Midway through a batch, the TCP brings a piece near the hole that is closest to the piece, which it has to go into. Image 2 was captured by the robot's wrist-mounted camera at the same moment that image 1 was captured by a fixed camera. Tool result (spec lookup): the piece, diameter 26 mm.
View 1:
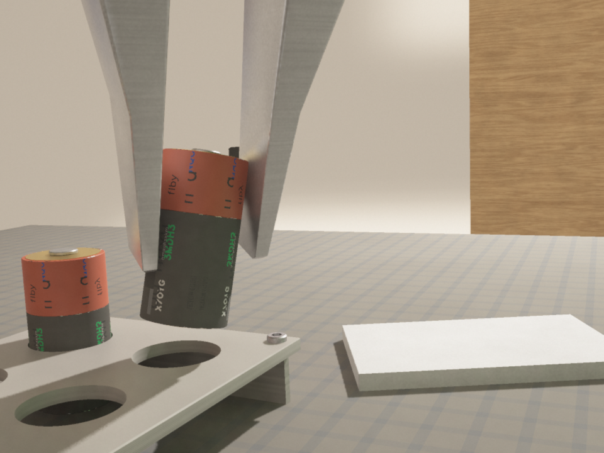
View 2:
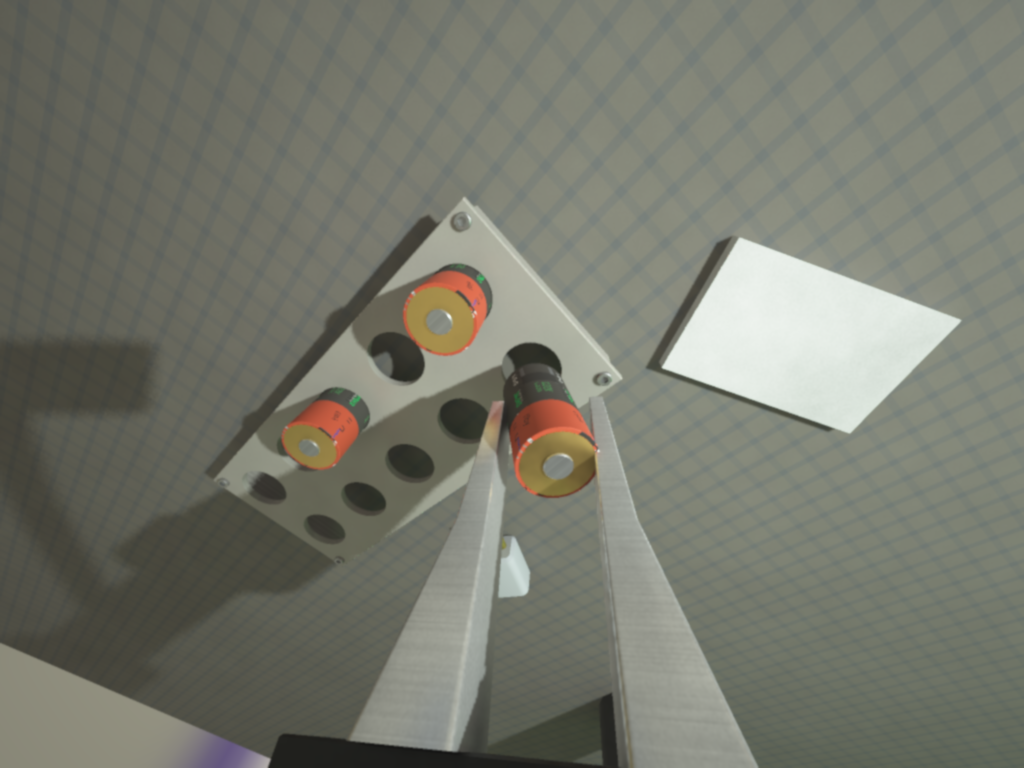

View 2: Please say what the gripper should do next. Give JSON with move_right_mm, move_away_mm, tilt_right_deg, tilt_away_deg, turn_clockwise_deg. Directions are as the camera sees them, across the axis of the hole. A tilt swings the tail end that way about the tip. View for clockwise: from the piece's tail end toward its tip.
{"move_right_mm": -2.4, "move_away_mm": -4.1, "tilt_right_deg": -11, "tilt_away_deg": 5, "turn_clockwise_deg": 0}
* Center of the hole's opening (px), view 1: (176, 353)
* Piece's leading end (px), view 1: (183, 321)
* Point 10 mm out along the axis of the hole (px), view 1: (174, 321)
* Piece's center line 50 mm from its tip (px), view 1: (205, 155)
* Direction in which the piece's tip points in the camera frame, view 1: [-0.13, 0.99, 0.00]
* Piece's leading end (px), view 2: (533, 391)
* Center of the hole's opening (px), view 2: (531, 370)
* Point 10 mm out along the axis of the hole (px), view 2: (529, 381)
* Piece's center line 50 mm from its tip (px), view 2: (557, 465)
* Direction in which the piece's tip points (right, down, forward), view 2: [-0.09, -0.42, 0.90]
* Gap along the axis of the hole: 10.8 mm
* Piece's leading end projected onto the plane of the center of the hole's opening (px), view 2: (535, 379)
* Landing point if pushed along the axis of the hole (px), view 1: (185, 356)
